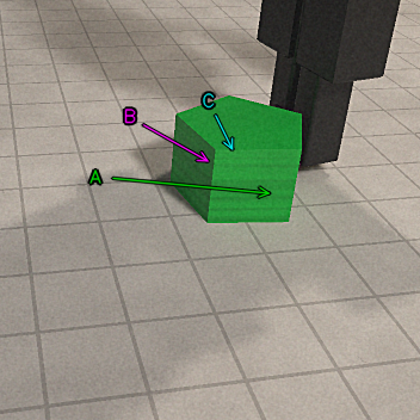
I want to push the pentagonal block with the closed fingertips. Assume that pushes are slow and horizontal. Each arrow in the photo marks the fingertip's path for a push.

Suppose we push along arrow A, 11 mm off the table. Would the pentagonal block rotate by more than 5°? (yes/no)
yes
